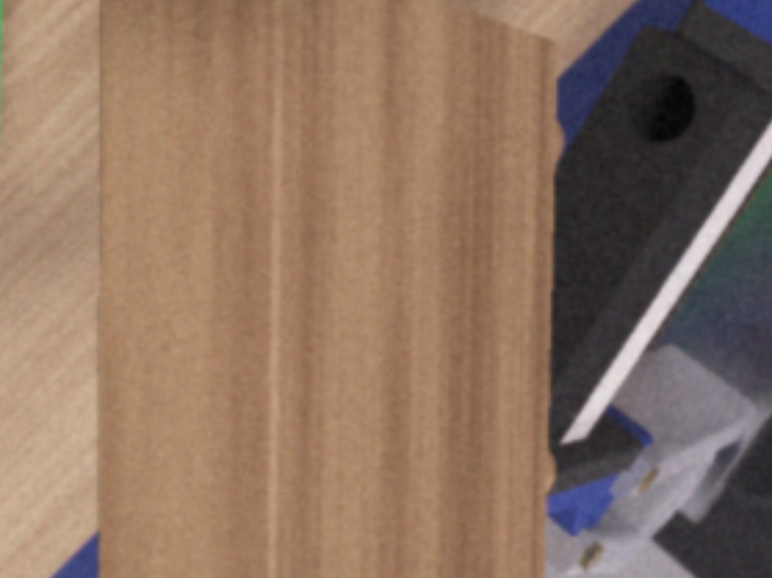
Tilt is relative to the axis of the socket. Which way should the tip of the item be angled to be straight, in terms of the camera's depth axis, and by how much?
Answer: Toward the camera, 5°

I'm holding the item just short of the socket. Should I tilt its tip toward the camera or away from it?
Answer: Toward the camera.

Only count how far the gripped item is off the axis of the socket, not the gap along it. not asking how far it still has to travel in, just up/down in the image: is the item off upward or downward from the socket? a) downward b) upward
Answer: a

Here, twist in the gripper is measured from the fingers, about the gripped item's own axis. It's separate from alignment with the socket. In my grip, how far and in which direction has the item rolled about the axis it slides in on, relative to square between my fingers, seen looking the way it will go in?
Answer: 2° clockwise

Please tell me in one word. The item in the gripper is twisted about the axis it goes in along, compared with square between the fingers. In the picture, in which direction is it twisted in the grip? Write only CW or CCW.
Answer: CW

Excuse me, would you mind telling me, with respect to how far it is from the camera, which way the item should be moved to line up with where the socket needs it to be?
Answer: Nearer the camera

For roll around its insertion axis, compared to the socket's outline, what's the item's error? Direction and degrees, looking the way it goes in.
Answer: Counterclockwise 32°

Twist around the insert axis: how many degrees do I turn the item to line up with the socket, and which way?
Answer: 32°, clockwise

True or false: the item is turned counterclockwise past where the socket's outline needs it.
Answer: True
